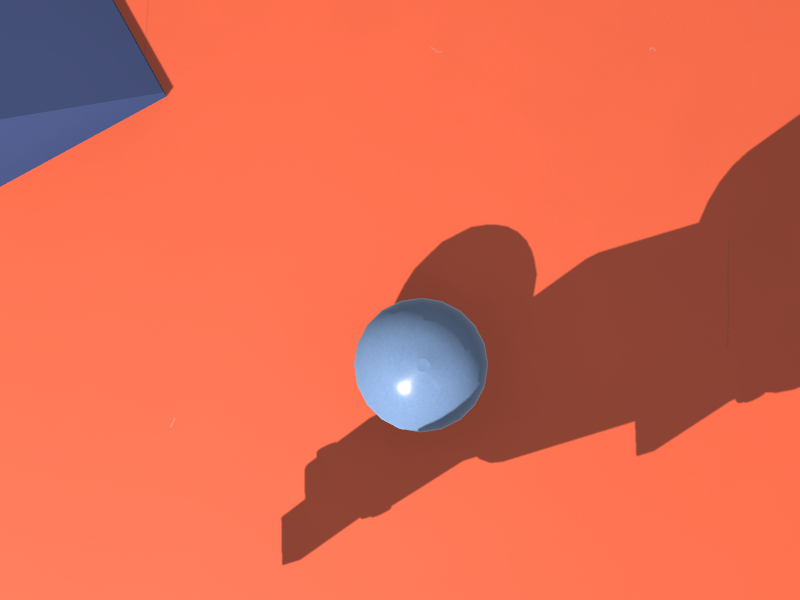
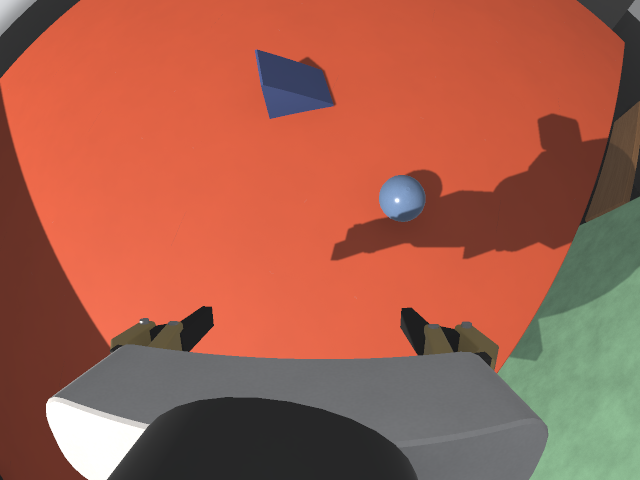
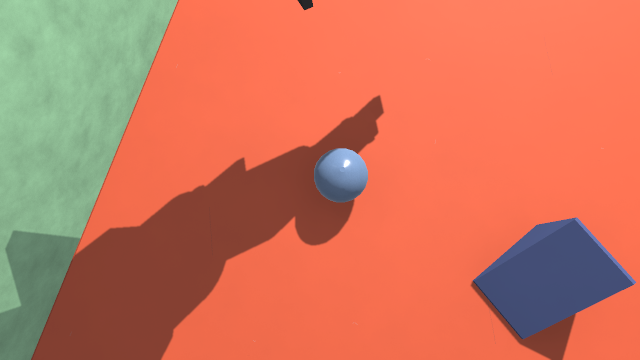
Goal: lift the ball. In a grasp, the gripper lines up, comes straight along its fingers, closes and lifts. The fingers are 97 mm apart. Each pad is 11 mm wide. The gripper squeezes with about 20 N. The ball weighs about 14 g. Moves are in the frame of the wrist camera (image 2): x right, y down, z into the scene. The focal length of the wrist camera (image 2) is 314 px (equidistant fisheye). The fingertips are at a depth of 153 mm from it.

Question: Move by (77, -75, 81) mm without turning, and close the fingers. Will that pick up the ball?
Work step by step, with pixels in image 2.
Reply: Open fingertips: (347, 193) and (466, 196)
Their height above the table: 15 mm
Way in: clear.
The fingers overlap it by 22 mm from their tips.
Width at the pads: 35 mm
Once gripped, the pads press on it head-on.
Weight: about 14 g
Center of mass: (402, 198)
The pads can hold that.
Answer: Yes

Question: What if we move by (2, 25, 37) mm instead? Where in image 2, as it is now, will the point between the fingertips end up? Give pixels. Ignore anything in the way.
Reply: (310, 343)

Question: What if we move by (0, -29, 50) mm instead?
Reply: (308, 256)

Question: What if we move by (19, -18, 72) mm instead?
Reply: (336, 269)

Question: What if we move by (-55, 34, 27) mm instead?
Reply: (220, 357)
